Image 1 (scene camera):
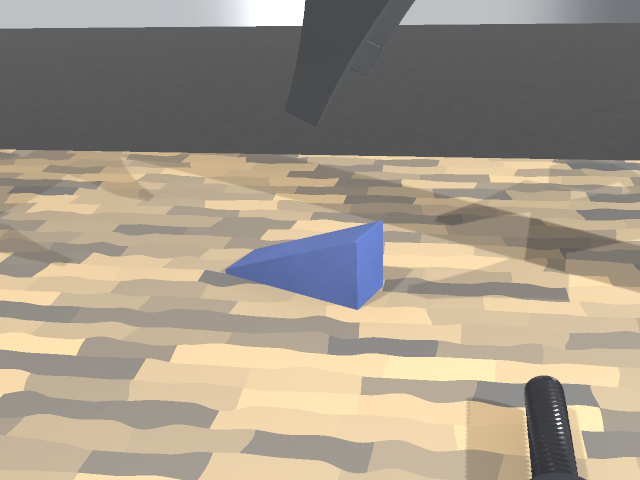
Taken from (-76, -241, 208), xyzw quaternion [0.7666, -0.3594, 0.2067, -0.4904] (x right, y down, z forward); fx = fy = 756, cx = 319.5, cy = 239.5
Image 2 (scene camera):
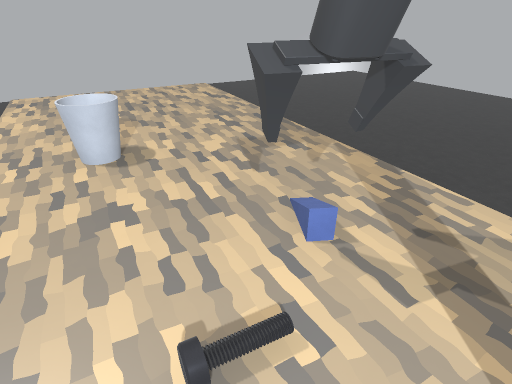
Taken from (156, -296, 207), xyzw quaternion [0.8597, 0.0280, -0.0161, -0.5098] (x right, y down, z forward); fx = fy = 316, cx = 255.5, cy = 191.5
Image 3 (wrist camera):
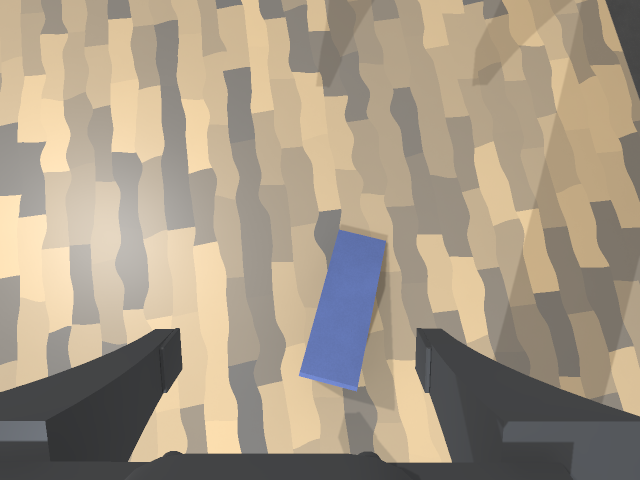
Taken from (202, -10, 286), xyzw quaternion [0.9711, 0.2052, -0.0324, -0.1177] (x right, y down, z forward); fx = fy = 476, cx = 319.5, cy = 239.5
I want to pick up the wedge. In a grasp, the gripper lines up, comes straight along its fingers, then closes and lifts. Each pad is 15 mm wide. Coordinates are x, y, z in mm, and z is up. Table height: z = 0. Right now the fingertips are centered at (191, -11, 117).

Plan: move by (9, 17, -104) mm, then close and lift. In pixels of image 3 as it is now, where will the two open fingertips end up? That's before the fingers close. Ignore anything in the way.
(264, 330) and (408, 330)

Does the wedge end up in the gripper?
Yes.
